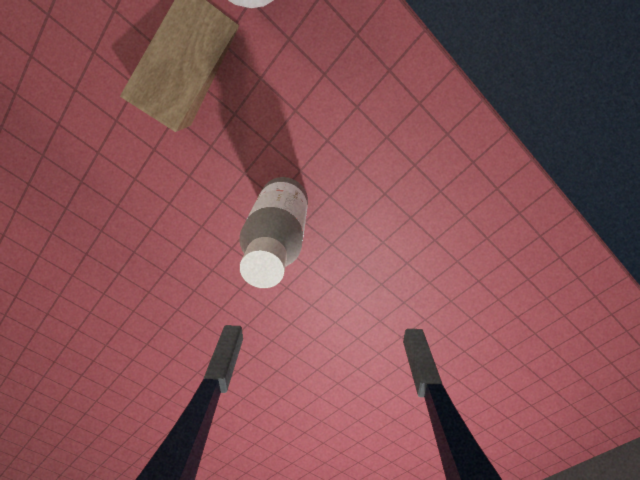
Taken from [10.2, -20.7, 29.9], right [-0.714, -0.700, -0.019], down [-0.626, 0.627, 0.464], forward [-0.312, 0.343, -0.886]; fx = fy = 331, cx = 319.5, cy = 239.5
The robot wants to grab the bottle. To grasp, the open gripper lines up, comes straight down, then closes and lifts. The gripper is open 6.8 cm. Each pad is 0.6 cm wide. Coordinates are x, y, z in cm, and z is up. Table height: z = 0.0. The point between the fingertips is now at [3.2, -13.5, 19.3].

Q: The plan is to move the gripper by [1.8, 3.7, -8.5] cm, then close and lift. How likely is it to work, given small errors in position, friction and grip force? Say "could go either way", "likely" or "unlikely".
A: likely
